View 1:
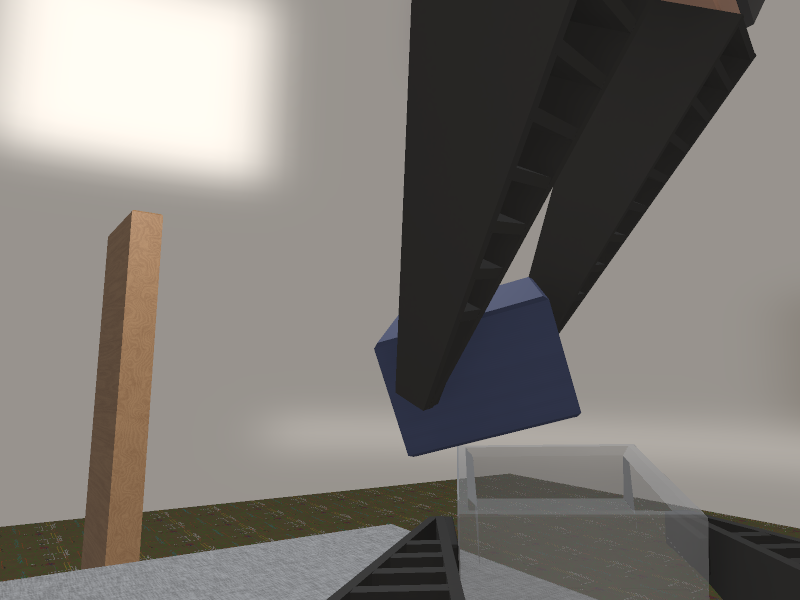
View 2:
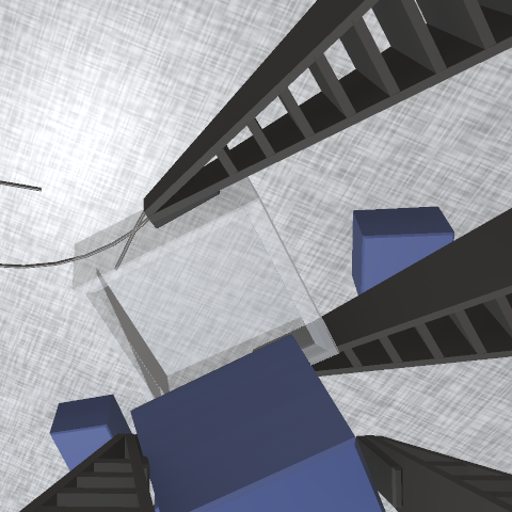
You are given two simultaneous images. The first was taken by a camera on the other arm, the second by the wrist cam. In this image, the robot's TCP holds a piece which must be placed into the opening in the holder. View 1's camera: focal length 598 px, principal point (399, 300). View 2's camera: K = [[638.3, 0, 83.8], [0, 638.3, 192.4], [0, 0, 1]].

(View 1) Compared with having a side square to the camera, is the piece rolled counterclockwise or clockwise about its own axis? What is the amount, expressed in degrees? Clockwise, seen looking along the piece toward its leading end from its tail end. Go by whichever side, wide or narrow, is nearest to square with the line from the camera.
4° clockwise

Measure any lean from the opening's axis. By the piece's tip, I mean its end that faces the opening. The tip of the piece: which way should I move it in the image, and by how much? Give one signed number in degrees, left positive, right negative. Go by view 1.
14°

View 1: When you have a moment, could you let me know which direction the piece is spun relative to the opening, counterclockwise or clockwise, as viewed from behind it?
Clockwise

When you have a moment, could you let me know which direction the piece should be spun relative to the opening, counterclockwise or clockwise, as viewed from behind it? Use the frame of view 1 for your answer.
Counterclockwise

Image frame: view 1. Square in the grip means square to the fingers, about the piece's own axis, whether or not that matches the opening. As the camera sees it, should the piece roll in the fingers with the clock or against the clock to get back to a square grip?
with the clock

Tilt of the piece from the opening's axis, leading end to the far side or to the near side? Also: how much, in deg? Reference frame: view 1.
6° to the far side

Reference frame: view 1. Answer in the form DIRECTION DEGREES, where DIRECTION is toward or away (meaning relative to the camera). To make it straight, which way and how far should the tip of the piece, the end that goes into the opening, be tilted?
toward 6

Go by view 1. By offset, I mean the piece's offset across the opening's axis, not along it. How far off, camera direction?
1.7 mm too far from the camera.

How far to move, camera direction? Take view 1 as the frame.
1.7 mm toward the camera.
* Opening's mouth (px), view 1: (559, 473)
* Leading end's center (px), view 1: (491, 409)
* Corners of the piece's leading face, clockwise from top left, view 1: (427, 404), (555, 371), (577, 416), (413, 457)
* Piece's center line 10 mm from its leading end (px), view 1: (480, 371)
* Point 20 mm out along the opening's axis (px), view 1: (557, 391)
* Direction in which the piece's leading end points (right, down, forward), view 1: [0.30, 0.95, 0.10]
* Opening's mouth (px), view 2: (208, 322)
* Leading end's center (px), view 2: (235, 414)
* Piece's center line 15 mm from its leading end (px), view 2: (262, 473)
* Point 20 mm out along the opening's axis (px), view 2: (224, 376)
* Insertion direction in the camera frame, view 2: [0.02, -0.40, 0.92]
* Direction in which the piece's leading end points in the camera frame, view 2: [-0.18, -0.55, 0.82]
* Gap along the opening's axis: 15.0 mm
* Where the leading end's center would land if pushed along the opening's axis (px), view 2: (223, 372)
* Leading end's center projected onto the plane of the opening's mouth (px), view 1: (493, 469)

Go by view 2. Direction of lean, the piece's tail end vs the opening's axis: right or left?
Right

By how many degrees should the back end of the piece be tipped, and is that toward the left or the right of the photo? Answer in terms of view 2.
8°, toward the left.

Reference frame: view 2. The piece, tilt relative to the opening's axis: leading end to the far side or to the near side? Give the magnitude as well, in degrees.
13° to the near side

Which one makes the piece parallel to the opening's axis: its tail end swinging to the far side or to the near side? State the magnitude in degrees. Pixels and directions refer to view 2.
13° to the near side
